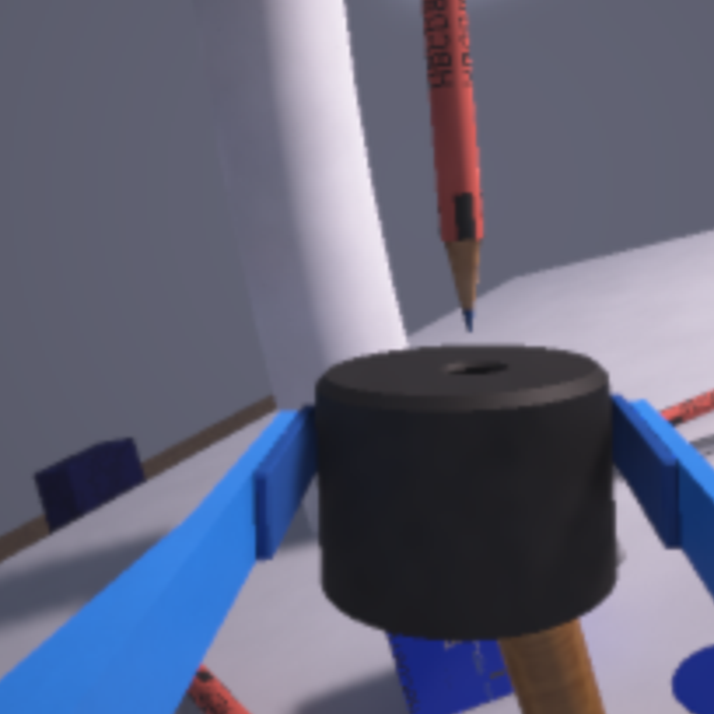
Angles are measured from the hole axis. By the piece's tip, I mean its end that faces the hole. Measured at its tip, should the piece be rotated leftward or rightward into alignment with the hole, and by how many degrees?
Leftward, 2°
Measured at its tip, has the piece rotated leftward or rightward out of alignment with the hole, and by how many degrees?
Rightward, 2°
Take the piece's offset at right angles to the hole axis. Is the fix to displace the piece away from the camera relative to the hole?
No
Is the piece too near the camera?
No
